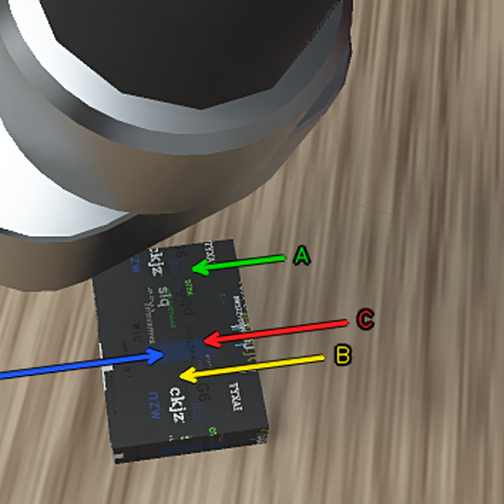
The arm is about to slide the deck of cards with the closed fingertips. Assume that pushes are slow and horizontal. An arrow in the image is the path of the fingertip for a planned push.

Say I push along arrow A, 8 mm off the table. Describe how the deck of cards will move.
It slides, and turns counterclockwise by about 20° (seen from above).

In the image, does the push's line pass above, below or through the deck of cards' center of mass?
Above it

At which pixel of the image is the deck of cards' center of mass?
[175, 347]

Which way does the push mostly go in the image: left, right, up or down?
left

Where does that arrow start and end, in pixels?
From [283, 257] to [194, 268]
